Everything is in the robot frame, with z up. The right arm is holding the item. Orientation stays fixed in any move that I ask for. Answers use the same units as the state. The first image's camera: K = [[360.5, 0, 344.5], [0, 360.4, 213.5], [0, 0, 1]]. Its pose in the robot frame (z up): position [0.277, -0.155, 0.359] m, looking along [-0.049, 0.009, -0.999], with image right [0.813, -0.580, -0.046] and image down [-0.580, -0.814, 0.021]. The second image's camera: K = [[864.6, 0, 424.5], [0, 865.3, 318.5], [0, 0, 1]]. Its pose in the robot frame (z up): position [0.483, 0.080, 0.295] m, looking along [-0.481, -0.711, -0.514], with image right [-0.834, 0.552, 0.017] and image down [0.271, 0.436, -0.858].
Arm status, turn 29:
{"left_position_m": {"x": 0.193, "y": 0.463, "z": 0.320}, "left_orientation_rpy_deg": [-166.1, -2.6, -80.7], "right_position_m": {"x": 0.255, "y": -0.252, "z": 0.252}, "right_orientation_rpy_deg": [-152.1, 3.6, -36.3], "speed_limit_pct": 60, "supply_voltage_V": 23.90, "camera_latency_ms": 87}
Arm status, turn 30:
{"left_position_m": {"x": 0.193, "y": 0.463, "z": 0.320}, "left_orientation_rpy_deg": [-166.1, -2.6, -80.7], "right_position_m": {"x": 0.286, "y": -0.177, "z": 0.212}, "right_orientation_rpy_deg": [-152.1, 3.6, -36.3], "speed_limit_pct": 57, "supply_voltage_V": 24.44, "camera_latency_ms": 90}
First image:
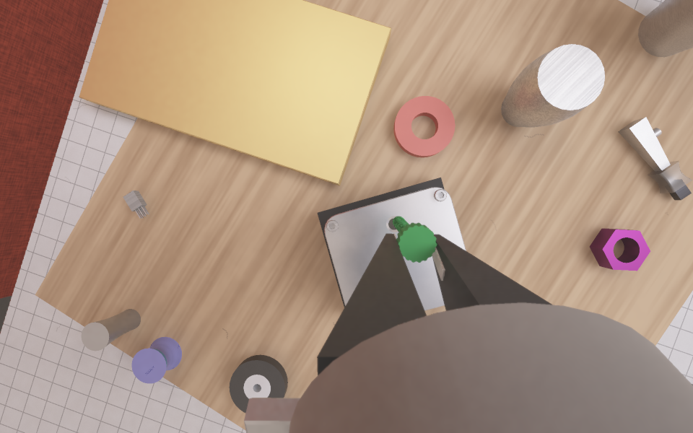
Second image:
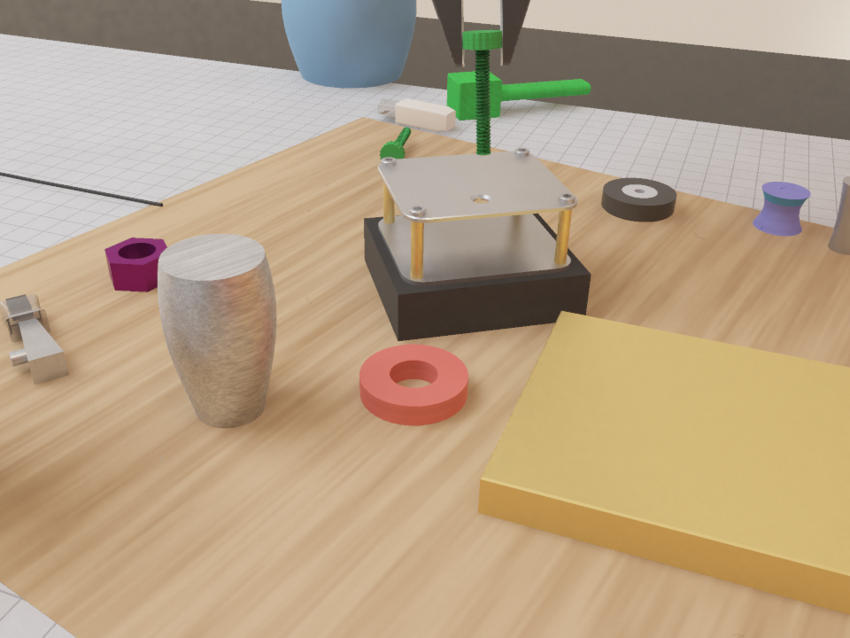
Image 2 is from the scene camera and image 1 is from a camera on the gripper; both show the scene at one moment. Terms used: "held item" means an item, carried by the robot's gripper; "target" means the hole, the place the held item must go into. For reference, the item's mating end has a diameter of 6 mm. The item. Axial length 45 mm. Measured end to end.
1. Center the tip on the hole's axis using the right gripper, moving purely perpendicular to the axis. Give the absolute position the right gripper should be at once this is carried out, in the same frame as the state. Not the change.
{"x": 0.285, "y": -0.179, "z": 0.212}
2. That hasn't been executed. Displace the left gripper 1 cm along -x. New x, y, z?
{"x": 0.183, "y": 0.463, "z": 0.320}
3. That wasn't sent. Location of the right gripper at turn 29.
{"x": 0.255, "y": -0.252, "z": 0.252}
